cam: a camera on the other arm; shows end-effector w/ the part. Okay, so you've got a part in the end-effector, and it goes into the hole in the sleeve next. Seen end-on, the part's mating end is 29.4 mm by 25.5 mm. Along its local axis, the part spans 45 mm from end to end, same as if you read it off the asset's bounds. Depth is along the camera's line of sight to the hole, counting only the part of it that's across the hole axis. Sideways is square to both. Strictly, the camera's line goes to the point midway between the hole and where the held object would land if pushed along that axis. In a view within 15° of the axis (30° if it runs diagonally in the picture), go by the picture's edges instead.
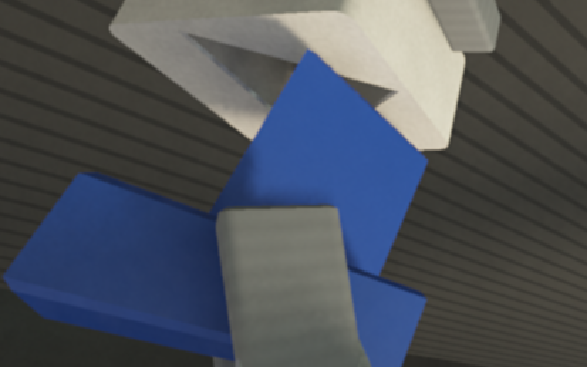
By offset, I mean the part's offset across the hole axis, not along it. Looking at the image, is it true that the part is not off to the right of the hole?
No
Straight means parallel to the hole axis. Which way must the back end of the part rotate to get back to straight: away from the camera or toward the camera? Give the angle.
Toward the camera, 7°
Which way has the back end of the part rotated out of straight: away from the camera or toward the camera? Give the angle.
Away from the camera, 7°
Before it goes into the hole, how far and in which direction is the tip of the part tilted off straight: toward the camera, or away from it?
7° toward the camera
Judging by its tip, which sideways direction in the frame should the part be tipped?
Left
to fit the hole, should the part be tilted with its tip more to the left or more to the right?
left
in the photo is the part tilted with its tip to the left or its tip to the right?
right
